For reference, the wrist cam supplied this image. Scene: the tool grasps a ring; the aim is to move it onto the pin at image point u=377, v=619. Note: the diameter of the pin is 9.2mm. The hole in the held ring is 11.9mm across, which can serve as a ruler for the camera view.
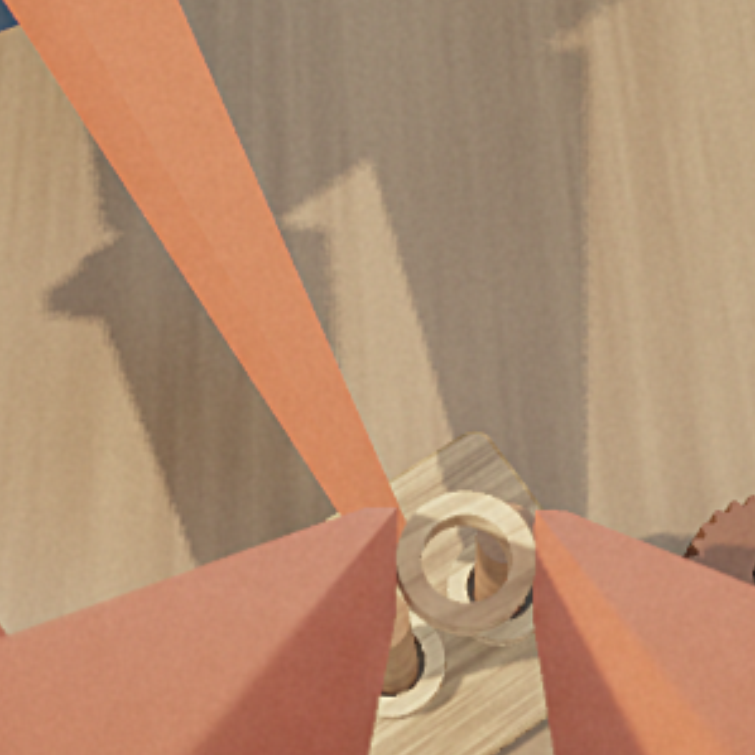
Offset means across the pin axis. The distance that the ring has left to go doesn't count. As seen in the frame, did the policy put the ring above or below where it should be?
Above

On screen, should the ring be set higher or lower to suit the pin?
lower

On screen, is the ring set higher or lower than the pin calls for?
higher

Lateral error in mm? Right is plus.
12 mm

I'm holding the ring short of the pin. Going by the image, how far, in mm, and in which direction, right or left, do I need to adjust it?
12 mm, left
